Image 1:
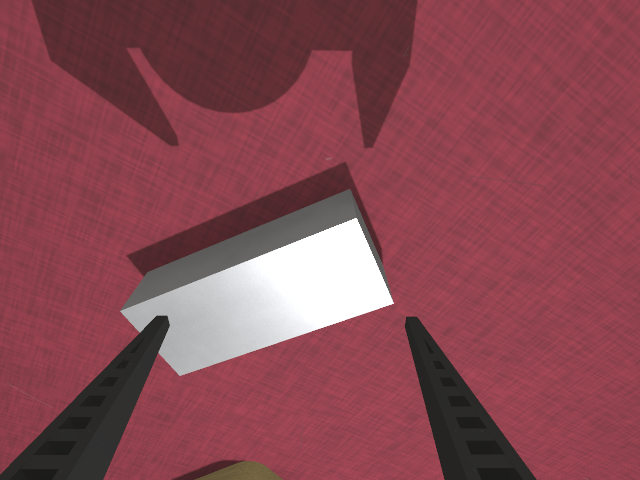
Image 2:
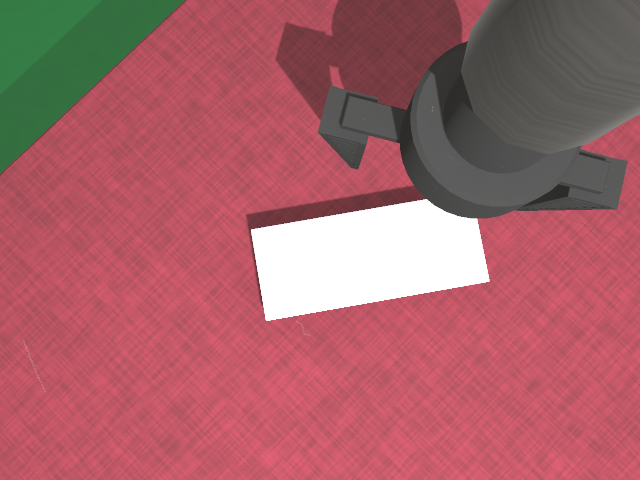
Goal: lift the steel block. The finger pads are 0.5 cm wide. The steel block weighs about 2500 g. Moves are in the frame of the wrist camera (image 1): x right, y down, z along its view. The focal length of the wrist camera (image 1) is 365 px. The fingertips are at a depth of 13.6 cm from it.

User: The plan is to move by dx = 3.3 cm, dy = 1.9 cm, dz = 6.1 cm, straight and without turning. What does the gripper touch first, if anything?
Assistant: Nothing

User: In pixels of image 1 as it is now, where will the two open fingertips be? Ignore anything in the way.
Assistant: (277, 330) and (440, 330)
